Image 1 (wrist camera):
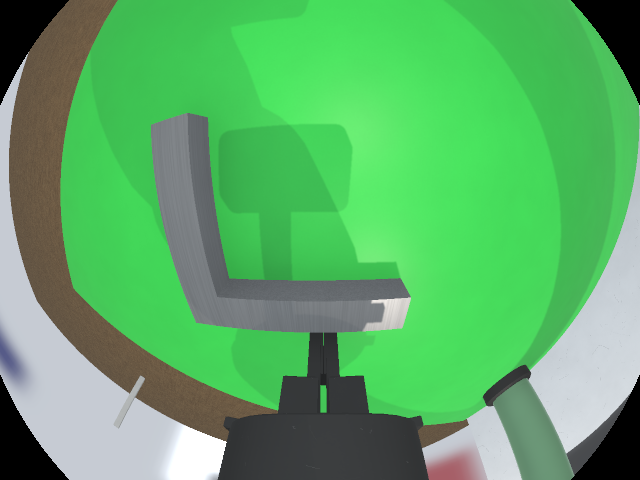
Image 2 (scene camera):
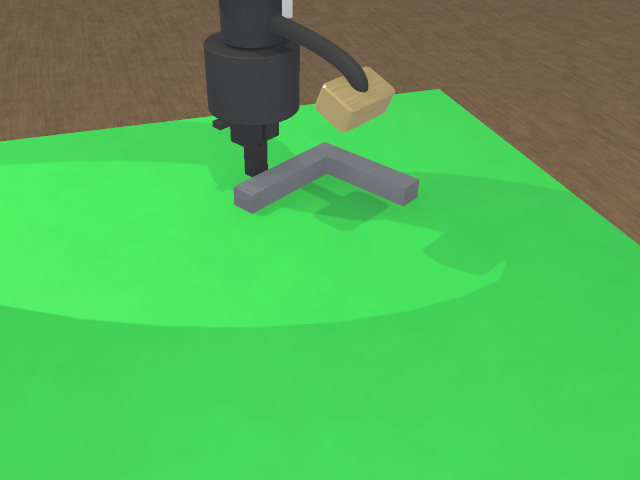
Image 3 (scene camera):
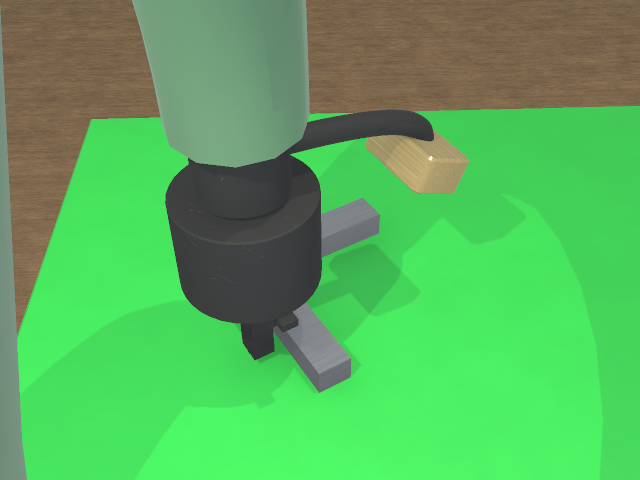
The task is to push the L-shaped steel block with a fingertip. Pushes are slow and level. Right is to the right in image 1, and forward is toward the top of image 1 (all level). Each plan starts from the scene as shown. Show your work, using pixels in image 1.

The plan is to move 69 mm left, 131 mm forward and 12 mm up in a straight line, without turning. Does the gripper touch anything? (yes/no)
Path of the gripper's tip: (323, 337) to (163, 109)
Height above the table: 7 mm to 18 mm
After 12 mm, a finger hits the L-shaped steel block at (299, 320).
Answer: yes

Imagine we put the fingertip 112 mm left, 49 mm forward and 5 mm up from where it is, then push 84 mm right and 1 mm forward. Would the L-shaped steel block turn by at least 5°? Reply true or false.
Center of mass: (248, 268)
Path: (143, 267) to (266, 273)
Looking along the push, its line passes 1 mm right of the center of mass.
That leaves almost no lever to turn it.
Answer: false

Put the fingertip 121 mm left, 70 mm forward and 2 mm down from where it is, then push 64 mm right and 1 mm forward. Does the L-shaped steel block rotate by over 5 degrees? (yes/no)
Center of mass: (248, 268)
Path: (132, 230) to (211, 227)
Looking along the push, its line passes 21 mm left of the center of mass.
Pushing on the left turns it clockwise.
Answer: yes

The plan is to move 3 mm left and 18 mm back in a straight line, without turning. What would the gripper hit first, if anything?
Path of the gripper's tip: (323, 337) to (318, 353)
Height above the table: 7 mm to 7 mm
Nothing is in the way.
Answer: Nothing

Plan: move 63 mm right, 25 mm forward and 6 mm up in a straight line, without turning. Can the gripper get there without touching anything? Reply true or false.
Path of the gripper's tip: (323, 337) to (432, 308)
Height above the table: 7 mm to 12 mm
After 28 mm, a finger hits the L-shaped steel block at (355, 321).
Answer: false

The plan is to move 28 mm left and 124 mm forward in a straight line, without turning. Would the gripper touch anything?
Path of the gripper's tip: (323, 337) to (257, 110)
Height above the table: 7 mm to 7 mm
After 10 mm, a finger hits the L-shaped steel block at (305, 319).
Answer: Yes
